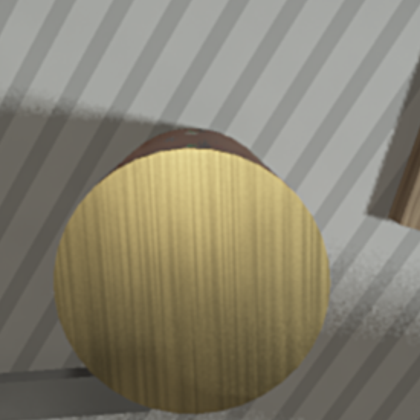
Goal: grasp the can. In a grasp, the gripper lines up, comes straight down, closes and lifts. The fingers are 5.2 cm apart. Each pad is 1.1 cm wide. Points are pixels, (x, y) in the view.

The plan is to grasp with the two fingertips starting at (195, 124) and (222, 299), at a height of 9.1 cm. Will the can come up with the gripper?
No.
